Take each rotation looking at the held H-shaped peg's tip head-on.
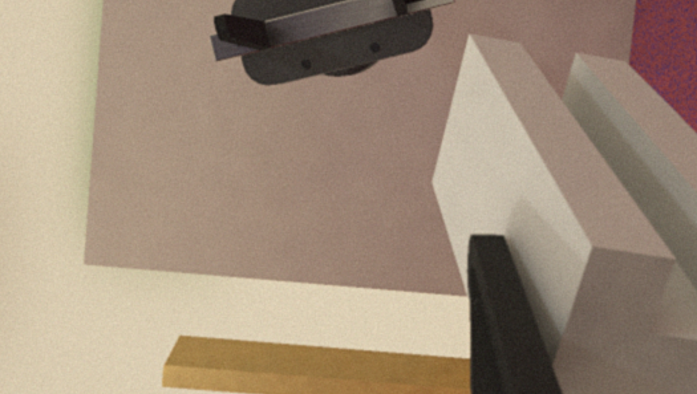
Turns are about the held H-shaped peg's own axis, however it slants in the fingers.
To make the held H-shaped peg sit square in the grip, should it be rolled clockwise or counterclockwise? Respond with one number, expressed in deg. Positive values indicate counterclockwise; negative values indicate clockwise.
-10
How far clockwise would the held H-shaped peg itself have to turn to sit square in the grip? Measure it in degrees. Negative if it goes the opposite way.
10
